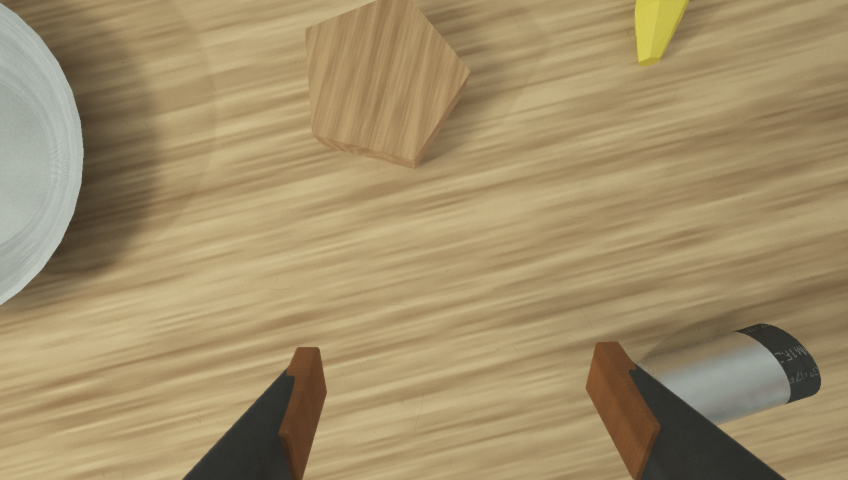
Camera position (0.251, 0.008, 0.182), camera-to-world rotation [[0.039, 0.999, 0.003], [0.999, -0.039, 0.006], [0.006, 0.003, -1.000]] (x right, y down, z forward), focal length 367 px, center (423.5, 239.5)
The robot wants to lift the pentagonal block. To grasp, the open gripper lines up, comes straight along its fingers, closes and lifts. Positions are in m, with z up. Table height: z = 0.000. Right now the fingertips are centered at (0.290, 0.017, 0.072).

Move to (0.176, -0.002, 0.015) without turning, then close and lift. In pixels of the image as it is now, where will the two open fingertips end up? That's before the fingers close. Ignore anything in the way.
(304, 76) and (480, 74)

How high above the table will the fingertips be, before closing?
0.015 m

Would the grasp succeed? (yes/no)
yes

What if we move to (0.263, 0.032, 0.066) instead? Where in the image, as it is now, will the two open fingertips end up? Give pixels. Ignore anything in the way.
(372, 274) and (625, 270)

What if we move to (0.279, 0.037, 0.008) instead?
(401, 297) and (569, 294)

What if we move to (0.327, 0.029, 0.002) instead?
(389, 391) and (552, 388)

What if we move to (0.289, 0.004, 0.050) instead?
(304, 345) and (526, 341)

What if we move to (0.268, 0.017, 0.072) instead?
(320, 296) and (586, 292)

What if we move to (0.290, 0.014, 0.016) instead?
(351, 326) and (528, 323)

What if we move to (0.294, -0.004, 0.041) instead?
(290, 352) and (498, 349)
